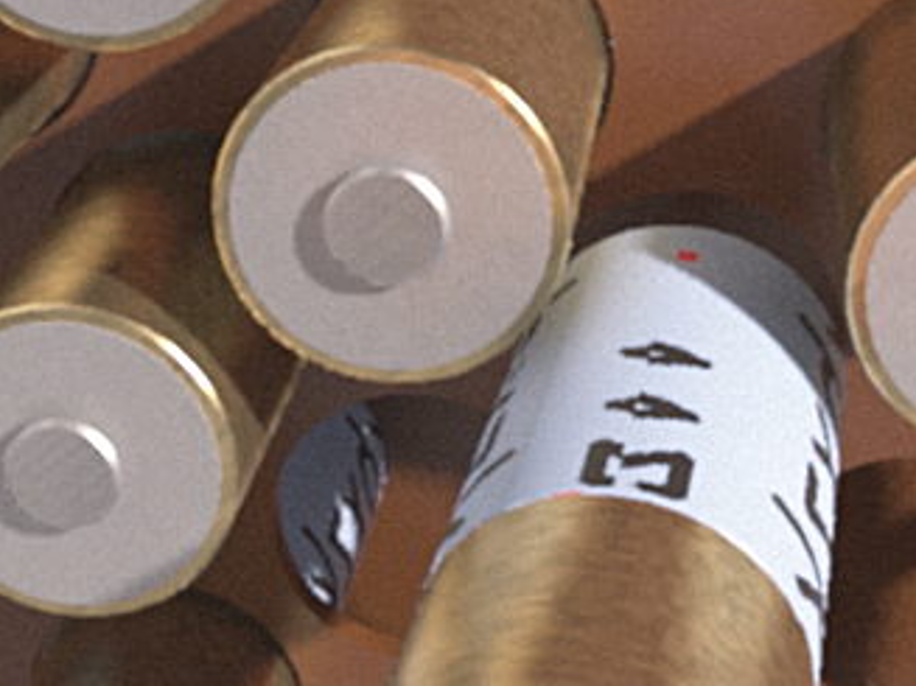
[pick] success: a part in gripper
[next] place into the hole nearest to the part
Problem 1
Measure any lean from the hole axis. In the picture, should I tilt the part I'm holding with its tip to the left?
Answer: Yes
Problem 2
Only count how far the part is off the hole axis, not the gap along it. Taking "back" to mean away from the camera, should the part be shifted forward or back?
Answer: back
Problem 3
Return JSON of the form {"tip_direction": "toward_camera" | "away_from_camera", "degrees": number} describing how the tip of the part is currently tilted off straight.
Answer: {"tip_direction": "toward_camera", "degrees": 4}
